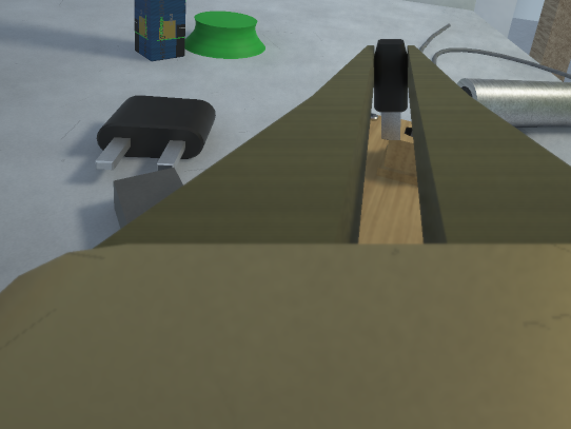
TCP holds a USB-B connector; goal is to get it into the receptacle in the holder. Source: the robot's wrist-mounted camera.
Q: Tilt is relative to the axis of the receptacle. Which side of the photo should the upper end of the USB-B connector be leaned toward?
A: The right.

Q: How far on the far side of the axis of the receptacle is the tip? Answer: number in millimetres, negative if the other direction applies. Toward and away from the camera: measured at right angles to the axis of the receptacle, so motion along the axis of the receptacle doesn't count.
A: -8.5

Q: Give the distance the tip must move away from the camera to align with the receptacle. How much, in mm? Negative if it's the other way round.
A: +8.5

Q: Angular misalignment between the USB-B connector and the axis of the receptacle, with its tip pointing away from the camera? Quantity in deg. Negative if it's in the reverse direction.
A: -2

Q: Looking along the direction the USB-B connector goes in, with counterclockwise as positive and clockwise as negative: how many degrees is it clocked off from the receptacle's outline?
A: 11°

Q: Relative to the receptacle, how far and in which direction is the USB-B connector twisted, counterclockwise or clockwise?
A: It's twisted 11° counterclockwise.

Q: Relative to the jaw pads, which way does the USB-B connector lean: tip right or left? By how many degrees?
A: 0°

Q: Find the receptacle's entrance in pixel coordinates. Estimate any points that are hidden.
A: (414, 132)

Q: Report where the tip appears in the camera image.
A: (390, 135)

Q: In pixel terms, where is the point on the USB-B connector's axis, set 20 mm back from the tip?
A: (390, 87)

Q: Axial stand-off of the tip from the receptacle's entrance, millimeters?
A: 0.9 mm

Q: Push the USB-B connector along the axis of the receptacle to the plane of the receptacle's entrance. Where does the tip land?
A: (390, 137)
